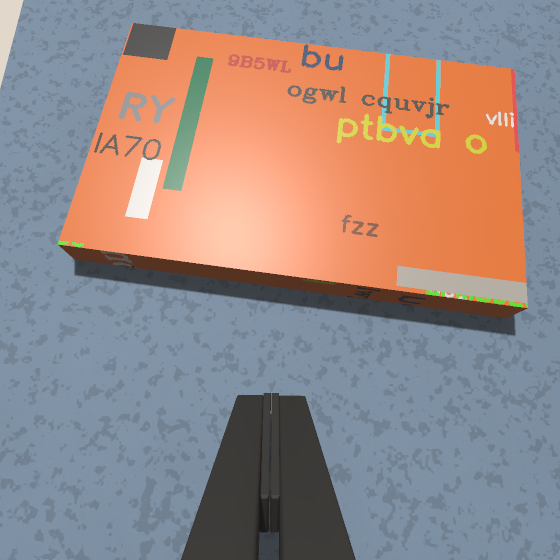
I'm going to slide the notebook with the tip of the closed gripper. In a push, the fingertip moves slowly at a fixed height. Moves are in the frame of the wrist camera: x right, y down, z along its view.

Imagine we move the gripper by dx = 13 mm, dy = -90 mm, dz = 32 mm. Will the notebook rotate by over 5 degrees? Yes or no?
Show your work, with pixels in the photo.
The push goes from [271, 408] to [308, 134].
In the photo, it goes mostly up.
The center of mass is at [305, 159].
The push's line passes through the center of mass.
Pushing up, through the center of mass, slides it with almost no turn.
Answer: No
